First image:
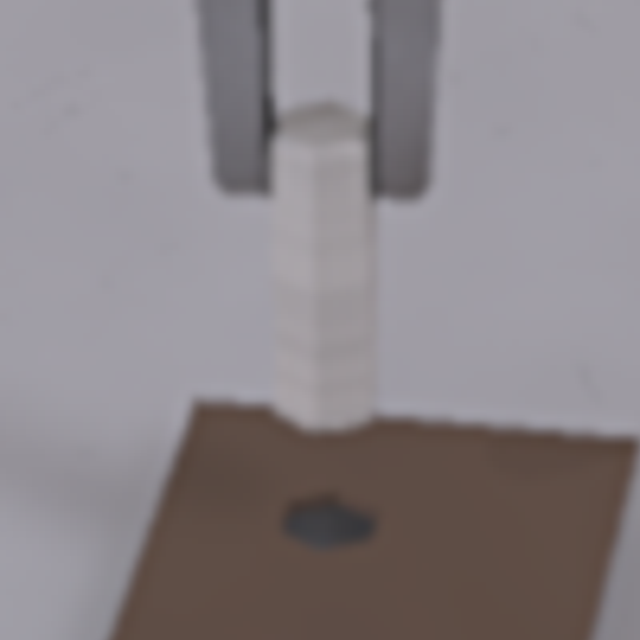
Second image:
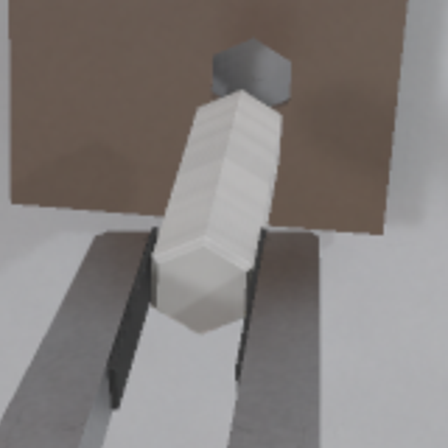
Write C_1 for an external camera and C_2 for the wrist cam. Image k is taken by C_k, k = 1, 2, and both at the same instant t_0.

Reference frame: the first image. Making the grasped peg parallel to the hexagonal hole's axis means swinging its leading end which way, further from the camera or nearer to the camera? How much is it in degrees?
0°
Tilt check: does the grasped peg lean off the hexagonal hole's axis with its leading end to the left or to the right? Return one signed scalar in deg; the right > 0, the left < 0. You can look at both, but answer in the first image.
0
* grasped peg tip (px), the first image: x=327, y=406
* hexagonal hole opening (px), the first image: x=330, y=520
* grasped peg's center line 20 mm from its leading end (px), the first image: x=324, y=245
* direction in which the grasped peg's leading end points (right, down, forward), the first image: [-0.01, 0.77, 0.63]
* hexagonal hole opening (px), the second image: x=250, y=80
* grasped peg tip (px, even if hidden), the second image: x=239, y=130
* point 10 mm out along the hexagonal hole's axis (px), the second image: x=243, y=114
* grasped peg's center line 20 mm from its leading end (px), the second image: x=219, y=214
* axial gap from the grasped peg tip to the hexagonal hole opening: 15 mm
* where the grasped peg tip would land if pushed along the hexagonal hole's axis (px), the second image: x=251, y=79
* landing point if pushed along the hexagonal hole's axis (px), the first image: x=329, y=520
